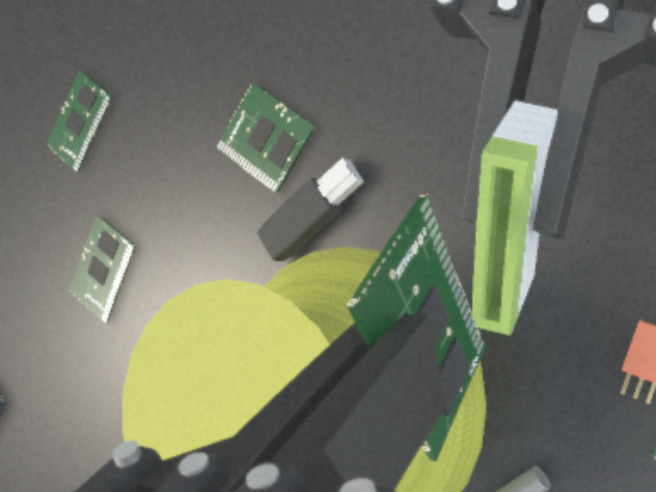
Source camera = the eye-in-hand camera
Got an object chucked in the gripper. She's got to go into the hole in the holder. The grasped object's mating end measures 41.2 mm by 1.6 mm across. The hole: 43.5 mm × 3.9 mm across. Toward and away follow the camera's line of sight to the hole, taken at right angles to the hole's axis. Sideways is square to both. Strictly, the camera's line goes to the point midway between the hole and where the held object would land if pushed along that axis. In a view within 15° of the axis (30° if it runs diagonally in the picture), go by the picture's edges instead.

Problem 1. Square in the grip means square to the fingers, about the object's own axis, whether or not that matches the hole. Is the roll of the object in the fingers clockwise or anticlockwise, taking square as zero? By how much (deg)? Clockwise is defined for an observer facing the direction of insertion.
4° anticlockwise
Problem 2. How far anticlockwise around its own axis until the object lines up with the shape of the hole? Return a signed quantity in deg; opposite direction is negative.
-20
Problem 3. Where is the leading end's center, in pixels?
x=454, y=276
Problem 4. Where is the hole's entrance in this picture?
x=496, y=252
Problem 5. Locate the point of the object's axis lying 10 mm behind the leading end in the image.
x=437, y=308
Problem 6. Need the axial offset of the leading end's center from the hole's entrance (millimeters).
11.3
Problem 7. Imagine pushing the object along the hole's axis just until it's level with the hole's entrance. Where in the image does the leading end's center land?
x=471, y=243
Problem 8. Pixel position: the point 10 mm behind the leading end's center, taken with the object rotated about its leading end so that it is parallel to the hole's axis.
x=439, y=307
